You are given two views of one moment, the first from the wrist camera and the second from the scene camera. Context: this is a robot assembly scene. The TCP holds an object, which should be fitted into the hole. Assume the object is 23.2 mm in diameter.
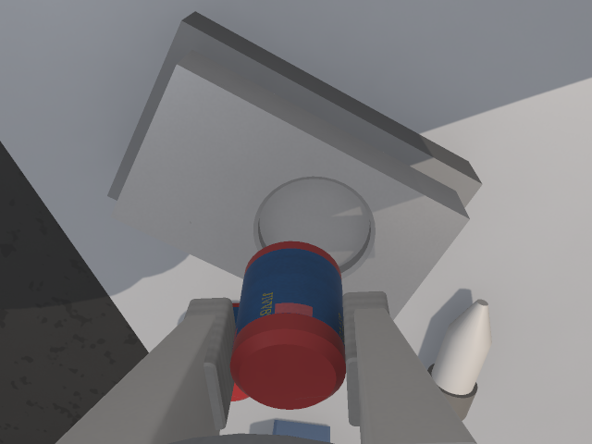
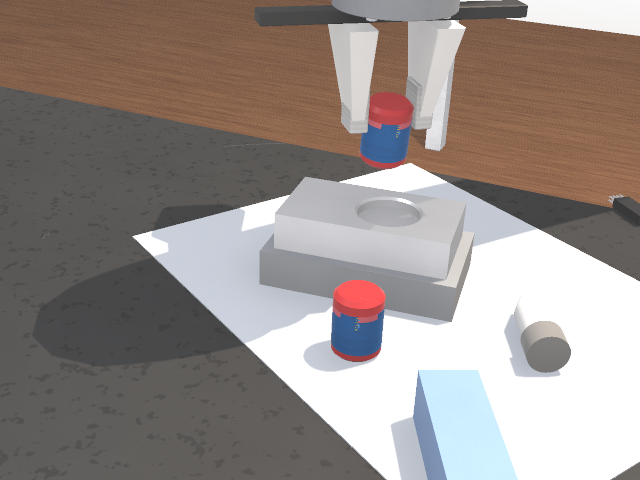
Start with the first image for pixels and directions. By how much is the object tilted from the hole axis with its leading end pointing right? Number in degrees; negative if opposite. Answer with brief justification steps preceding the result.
Leading end at (293, 274)
30 mm back along its center line: (287, 371)
If it were straight, that would be at (286, 355)
The difference has a component of 2.6 px right
At about 5.06 px/mm, that's 2.6 / 5.06 = 0.5 mm
Its rear end leans asin(0.5 / 30) = 1° that way, so its leading end points left
Final answer: -1
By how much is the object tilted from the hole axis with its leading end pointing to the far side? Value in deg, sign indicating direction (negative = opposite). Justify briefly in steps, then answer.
If it were straight, the object would be seen about 32° from end-on
It's seen about 40° from end-on
Its rear end leans 40 - 32 = 8° to the far side, so its leading end points to the near side
Final answer: -8
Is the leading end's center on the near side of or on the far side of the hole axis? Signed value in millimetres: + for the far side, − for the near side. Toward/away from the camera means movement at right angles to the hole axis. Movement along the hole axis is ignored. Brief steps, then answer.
The first image: leading end at (293, 274), hole at (314, 233)
The second image: leading end at (382, 159), hole at (388, 211)
Let g be the gap along the axis, d the offset away from the first image's camera, and s the offset to the right in the first image
s ≈ -4.8 mm
In the first image it looks 10.2 mm out along the axis: 0.47 g + 0.88 d + 0.03 s = 10.2
In the second image it looks 25.4 mm out along the axis: 0.9 g - 0.42 d + 0.11 s = 25.4
Solving: g = 27.5 mm, d = -2.9 mm
Final answer: -2.9
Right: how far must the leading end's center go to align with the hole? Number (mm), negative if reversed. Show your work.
Leading end at (293, 274), hole at (314, 233)
Gap along the axis ≈ 27.5 mm
Pushed straight in, it lands at (297, 223)
Its miss has a component of 16.9 px left
Scale that way ≈ 3.53 px/mm
Offset = 16.9 / 3.53 = 4.8 mm
Final answer: +4.8
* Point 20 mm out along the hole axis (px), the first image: (312, 269)
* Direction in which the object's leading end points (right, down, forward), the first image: [0.03, -0.57, 0.82]
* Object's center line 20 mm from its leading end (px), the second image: (387, 123)
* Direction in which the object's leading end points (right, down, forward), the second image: [-0.07, 0.81, 0.59]
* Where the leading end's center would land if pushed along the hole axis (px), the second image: (378, 209)
